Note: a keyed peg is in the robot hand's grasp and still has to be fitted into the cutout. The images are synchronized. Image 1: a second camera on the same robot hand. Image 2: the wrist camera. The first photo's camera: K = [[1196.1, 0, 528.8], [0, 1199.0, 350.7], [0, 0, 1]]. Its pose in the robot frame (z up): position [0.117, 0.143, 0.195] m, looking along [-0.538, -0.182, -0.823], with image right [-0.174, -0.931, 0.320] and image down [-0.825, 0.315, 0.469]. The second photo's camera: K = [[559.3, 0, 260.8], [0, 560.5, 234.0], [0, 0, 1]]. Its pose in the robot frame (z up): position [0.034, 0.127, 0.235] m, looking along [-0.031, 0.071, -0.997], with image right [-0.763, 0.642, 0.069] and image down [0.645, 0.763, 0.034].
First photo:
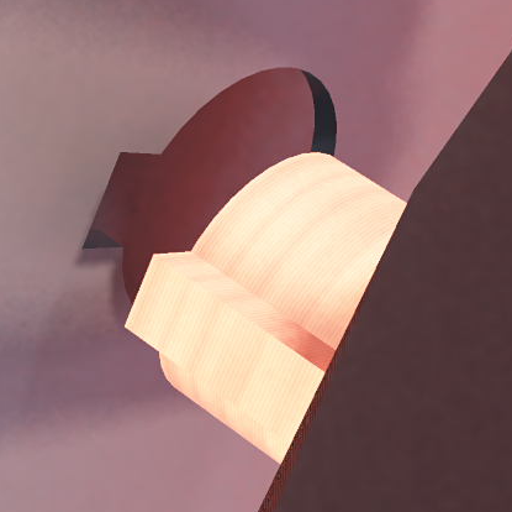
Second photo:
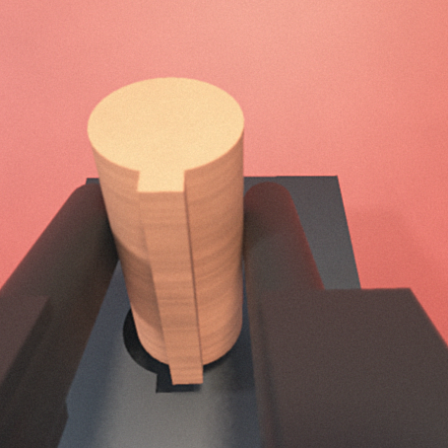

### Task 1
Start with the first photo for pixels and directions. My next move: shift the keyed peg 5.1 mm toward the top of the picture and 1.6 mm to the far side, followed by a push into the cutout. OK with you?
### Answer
Yes. It's already straight, so go ahead.
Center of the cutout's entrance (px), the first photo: (237, 201)
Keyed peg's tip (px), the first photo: (262, 276)
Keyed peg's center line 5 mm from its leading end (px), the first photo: (298, 300)
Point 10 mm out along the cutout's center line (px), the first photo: (305, 247)
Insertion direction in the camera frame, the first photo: [-0.80, -0.53, 0.28]
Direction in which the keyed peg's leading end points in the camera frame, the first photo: [-0.81, -0.52, 0.26]
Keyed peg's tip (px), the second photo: (190, 319)
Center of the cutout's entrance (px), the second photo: (177, 326)
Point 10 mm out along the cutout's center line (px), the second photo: (175, 307)
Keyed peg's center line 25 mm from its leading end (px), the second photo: (183, 264)
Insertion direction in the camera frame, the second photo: [-0.04, 0.65, 0.76]
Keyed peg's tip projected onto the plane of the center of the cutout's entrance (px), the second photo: (191, 335)
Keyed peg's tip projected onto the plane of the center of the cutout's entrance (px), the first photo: (203, 234)

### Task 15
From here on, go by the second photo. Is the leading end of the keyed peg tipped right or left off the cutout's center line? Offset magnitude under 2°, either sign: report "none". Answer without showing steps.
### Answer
none

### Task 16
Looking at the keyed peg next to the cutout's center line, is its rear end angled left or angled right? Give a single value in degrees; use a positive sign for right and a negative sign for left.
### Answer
0
